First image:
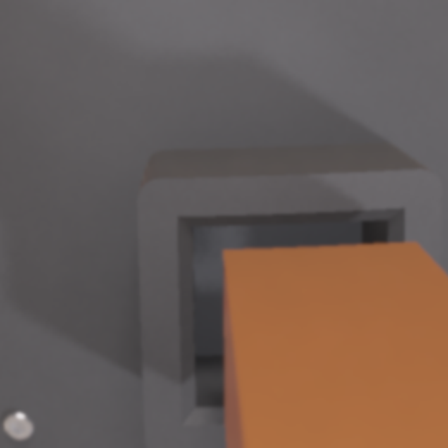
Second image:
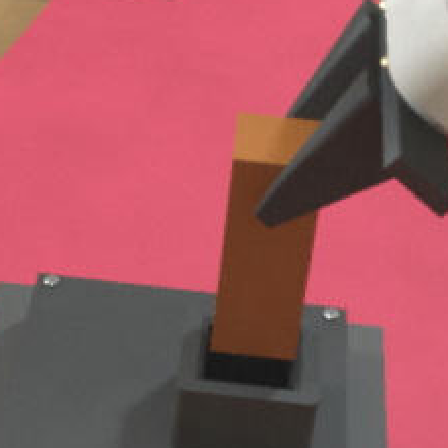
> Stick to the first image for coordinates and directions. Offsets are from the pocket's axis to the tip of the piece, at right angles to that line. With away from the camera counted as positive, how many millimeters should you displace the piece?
-1.2 mm
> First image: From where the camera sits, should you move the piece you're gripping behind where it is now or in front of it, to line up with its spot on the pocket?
In front
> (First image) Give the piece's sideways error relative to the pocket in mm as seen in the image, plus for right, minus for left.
+2.9 mm
